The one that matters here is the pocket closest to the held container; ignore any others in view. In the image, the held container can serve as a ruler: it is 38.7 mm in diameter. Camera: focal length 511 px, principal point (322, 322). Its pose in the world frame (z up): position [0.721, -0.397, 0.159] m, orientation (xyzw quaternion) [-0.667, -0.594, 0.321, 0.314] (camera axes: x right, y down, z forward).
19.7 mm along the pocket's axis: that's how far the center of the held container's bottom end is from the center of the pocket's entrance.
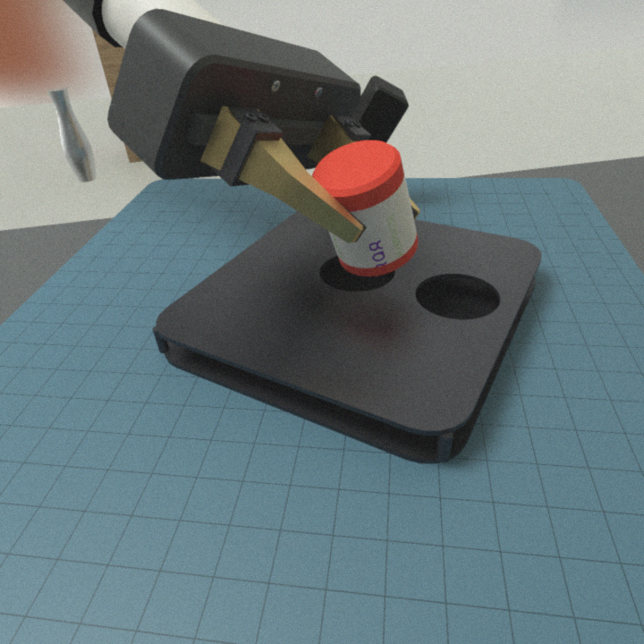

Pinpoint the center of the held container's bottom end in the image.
(378, 250)
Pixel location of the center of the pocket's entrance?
(357, 270)
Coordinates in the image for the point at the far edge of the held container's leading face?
(376, 228)
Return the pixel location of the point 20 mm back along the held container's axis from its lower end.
(369, 218)
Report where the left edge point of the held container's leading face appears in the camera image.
(344, 257)
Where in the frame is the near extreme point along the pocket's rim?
(356, 291)
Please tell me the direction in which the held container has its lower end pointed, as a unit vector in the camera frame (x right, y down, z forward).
[0.29, 0.64, 0.71]
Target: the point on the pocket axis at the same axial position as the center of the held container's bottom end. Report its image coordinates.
(356, 237)
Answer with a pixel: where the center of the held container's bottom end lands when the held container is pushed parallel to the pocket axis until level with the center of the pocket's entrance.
(378, 285)
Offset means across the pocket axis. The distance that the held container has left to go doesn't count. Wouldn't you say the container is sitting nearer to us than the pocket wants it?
Yes
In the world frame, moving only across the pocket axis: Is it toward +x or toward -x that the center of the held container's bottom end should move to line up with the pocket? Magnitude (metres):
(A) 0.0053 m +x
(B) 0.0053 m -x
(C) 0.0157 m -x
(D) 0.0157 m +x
C
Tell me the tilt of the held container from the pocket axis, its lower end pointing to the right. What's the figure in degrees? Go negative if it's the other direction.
13
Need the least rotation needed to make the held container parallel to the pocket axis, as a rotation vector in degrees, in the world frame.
[-15, -9, 0]
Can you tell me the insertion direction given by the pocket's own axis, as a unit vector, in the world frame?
[0.00, 0.00, -1.00]
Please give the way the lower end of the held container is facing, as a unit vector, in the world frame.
[-0.16, 0.25, -0.95]
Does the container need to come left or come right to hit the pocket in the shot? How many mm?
Left, 10.9 mm
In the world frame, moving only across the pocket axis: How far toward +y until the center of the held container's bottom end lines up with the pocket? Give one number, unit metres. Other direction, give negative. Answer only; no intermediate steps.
-0.0085
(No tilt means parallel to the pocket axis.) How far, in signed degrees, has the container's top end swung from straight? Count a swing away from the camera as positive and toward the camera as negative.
-12°
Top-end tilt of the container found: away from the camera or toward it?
The top end is tilted 12° toward the camera.
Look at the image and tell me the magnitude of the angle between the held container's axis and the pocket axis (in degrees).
18 degrees
